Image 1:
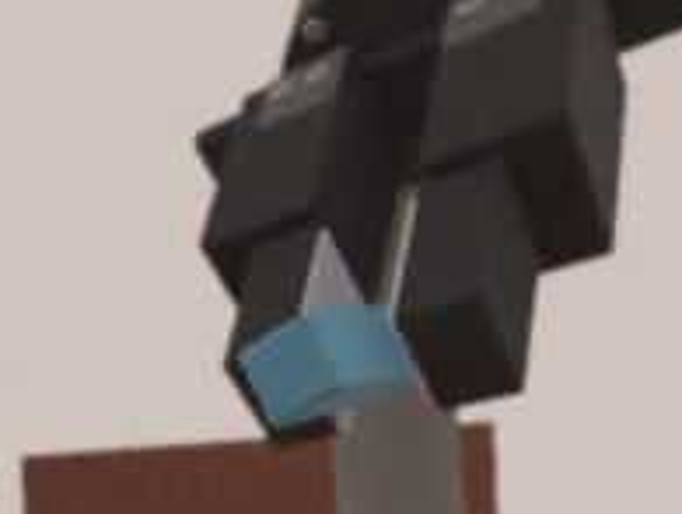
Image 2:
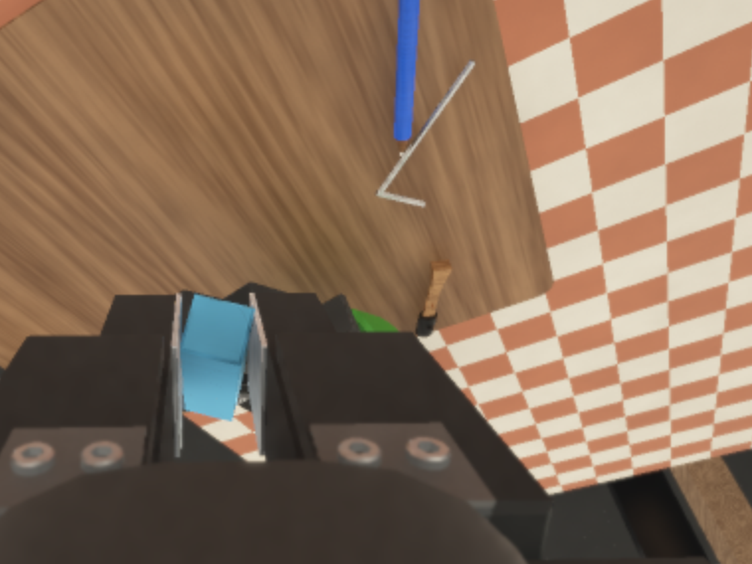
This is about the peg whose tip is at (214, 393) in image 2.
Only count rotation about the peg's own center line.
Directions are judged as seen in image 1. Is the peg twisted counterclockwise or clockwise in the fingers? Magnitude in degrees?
counterclockwise, 15°
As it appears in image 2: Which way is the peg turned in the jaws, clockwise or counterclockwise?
clockwise
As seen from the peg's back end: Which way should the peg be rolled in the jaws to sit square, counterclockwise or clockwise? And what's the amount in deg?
counterclockwise, 15°
